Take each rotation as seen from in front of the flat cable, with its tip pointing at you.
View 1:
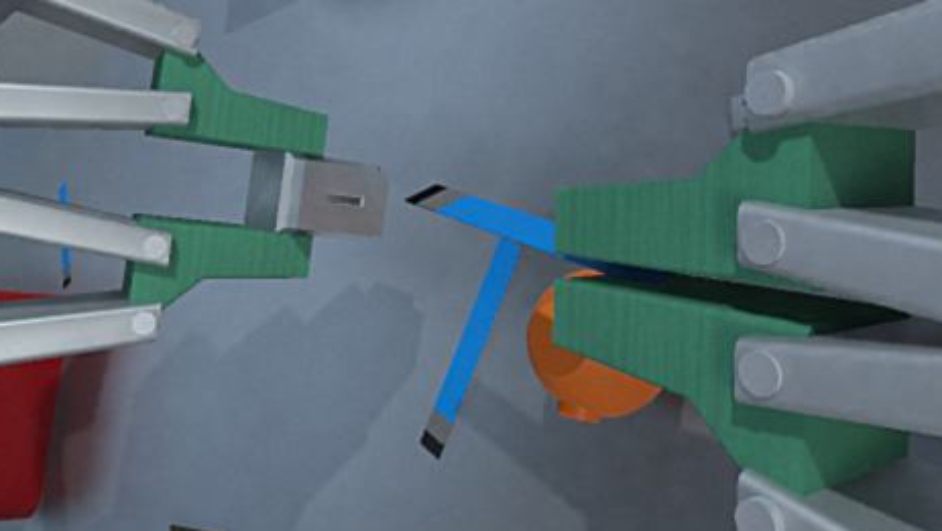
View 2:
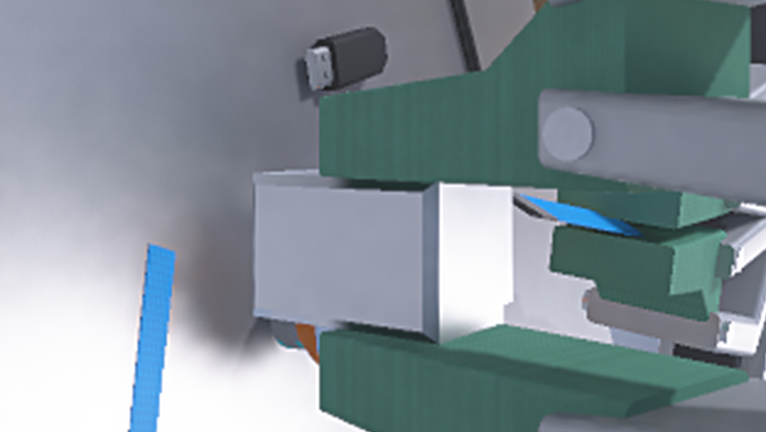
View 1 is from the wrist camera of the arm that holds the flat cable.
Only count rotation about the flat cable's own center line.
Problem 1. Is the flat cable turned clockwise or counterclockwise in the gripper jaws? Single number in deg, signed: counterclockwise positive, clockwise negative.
-23

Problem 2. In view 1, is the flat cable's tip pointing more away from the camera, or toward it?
Away
